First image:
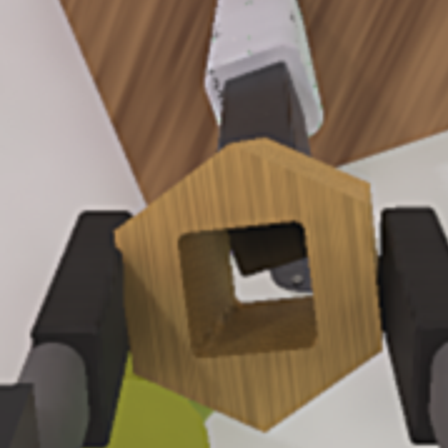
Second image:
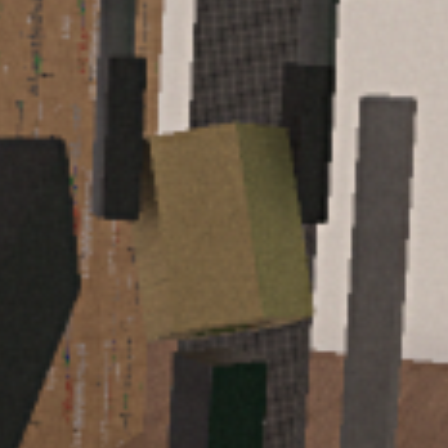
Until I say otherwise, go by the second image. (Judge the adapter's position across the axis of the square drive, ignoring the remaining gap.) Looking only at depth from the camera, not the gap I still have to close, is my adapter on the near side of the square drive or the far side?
It's on the near side.

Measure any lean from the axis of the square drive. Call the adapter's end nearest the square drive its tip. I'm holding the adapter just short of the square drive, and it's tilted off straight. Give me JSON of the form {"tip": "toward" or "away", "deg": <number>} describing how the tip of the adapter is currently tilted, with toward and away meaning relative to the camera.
{"tip": "toward", "deg": 15}

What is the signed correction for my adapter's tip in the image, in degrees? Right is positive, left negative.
-11°

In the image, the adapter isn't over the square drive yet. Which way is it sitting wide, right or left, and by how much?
Right, 1.5 mm

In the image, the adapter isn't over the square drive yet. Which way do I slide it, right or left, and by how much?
Left, 1.5 mm

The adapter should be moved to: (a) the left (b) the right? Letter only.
a
